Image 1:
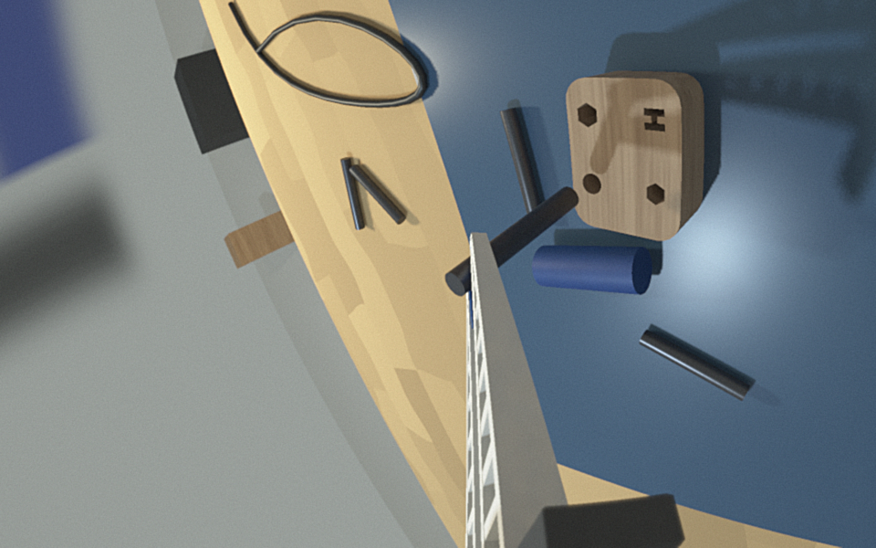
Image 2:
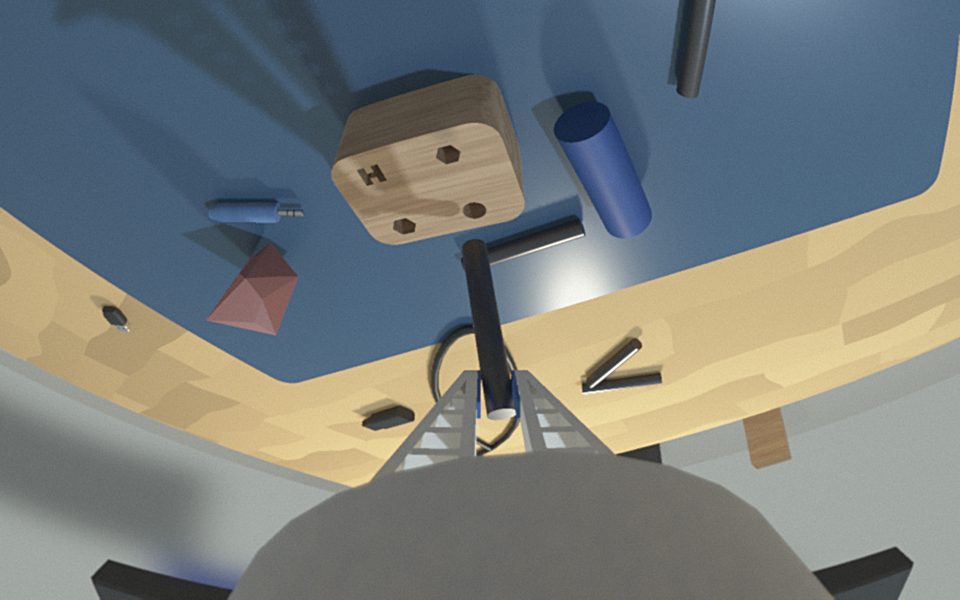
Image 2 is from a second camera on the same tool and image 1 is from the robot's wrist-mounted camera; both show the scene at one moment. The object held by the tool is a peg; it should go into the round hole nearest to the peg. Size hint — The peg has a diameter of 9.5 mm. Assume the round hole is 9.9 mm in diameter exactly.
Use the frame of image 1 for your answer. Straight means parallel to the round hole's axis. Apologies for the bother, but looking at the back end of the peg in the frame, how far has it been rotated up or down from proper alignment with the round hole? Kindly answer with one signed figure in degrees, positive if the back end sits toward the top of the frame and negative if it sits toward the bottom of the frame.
-4.9°

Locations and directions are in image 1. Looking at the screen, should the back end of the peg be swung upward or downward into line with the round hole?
upward

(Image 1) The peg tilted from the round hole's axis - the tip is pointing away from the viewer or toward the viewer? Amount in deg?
Toward, 6.1°

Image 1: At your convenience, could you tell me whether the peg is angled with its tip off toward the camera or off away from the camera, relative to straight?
Toward
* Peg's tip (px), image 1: (569, 196)
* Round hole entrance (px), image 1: (591, 183)
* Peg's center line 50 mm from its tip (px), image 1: (491, 256)
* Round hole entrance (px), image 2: (474, 210)
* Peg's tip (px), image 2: (473, 246)
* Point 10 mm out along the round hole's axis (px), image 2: (474, 228)
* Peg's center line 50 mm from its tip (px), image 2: (493, 362)
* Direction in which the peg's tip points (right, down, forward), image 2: [-0.14, -0.83, 0.55]
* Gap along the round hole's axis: 19 mm
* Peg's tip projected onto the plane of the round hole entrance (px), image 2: (474, 210)
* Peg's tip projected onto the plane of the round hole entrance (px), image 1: (591, 183)

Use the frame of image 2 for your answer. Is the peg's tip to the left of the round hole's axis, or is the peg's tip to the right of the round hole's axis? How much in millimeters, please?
0 mm
